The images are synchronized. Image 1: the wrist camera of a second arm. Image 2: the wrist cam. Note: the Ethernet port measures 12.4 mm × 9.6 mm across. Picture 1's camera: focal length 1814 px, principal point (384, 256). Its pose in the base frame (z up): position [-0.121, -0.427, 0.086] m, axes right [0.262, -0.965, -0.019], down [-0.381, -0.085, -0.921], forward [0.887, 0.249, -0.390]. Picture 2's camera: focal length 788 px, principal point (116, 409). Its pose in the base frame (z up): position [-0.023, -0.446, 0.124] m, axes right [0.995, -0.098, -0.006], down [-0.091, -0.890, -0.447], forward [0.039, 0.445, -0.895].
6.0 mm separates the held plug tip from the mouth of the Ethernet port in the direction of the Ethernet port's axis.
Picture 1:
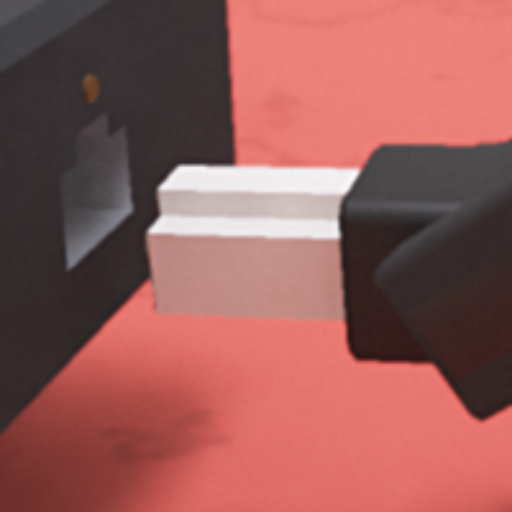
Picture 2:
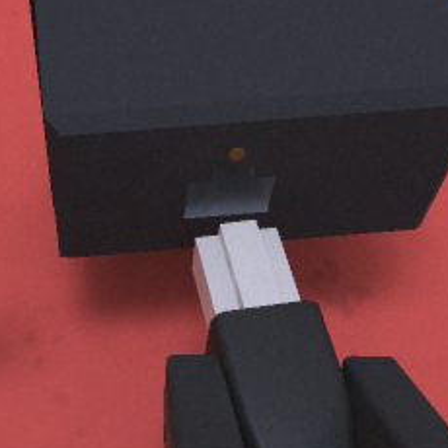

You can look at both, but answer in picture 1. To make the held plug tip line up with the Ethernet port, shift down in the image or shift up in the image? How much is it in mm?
3.2 mm up
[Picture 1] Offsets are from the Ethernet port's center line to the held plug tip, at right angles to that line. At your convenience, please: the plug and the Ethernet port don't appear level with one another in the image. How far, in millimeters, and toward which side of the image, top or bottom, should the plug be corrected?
Toward the top, 3.2 mm
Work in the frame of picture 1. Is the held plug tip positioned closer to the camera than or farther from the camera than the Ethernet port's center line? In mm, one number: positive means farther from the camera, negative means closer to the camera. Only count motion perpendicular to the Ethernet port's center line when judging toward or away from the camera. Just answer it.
1.4
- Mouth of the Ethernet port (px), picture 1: (97, 195)
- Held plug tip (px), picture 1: (173, 244)
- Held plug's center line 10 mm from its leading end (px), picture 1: (298, 248)
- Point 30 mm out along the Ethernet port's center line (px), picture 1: (476, 227)
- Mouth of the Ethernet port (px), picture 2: (228, 197)
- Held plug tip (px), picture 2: (232, 246)
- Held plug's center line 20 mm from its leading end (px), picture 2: (267, 363)
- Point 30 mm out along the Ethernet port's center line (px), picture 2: (267, 380)
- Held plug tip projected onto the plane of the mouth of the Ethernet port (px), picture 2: (226, 214)
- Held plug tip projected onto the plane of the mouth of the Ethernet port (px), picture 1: (101, 237)
